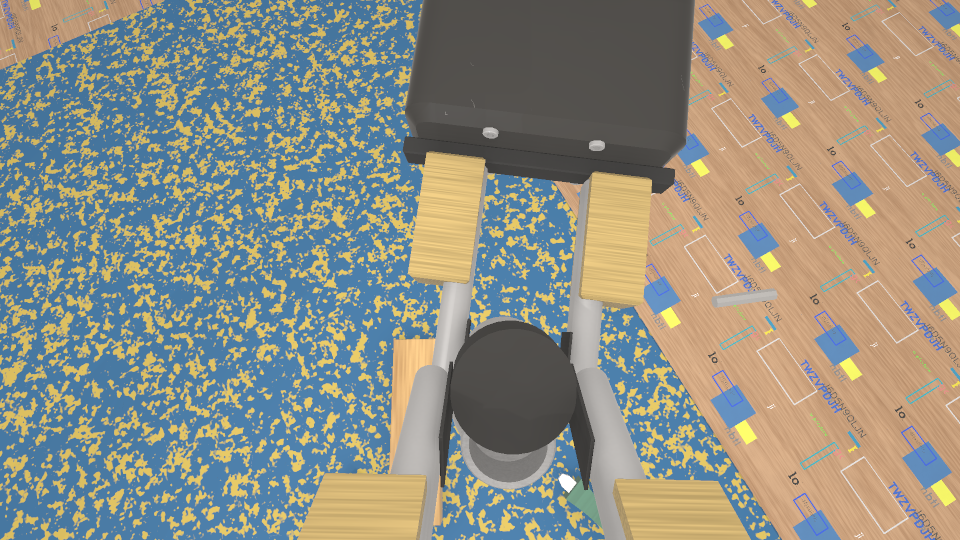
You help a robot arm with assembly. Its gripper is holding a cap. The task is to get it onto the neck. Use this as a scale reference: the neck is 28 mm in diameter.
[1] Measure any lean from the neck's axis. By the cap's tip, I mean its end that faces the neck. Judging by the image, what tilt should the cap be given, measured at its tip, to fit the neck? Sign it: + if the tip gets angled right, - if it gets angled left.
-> 3°
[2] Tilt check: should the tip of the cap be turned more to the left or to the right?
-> right
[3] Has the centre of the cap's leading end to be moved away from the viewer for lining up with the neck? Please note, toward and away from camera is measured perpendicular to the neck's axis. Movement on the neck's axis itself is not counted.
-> Yes
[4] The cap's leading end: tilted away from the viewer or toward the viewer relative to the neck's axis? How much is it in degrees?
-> Away, 2°
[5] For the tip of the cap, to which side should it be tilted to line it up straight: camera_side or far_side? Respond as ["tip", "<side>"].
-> ["tip", "camera_side"]
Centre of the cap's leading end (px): [509, 376]
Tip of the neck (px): [508, 444]
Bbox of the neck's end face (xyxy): [462, 400, 554, 488]
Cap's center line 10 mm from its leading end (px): [512, 388]
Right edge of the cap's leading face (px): [566, 372]
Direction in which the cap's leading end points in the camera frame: [-0.02, -0.05, 1.00]
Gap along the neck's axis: 1.1 mm
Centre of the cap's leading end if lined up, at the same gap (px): [508, 446]
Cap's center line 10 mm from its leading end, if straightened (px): [510, 389]
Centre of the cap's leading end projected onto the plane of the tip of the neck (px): [509, 375]
